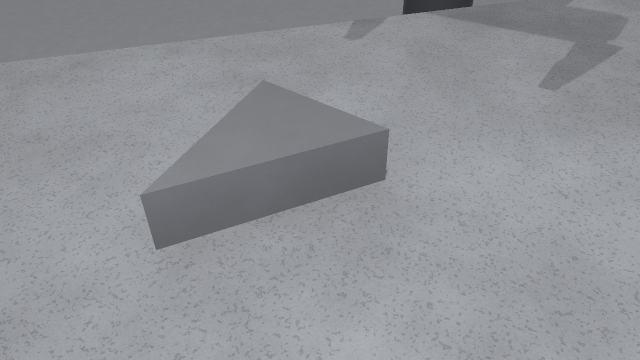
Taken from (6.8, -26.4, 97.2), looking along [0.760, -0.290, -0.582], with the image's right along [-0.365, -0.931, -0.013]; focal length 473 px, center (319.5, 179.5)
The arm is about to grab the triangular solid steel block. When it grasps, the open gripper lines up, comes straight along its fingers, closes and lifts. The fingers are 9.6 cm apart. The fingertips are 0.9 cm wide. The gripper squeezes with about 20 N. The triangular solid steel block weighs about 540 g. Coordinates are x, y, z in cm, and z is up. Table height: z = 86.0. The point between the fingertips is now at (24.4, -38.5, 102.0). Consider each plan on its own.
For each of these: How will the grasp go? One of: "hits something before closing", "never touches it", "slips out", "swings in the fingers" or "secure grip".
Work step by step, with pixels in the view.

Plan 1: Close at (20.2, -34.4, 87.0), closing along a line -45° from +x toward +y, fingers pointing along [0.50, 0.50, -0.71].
Open fingertips: (345, 238) and (418, 108)
Their height above the table: 1.0 cm
Way in: clear.
The fingers overlap it by 0.2 cm from their tips.
They meet a corner or a slope.
That's too steep for friction to hold.
Answer: slips out

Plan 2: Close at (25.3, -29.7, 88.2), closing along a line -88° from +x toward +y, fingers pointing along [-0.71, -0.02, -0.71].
Open fingertips: (119, 123) and (338, 82)
Their height above the table: 2.2 cm
Way in: clear.
The fingers overlap it by 0.7 cm from their tips.
They meet a corner or a slope.
That's too steep for friction to hold.
Answer: slips out
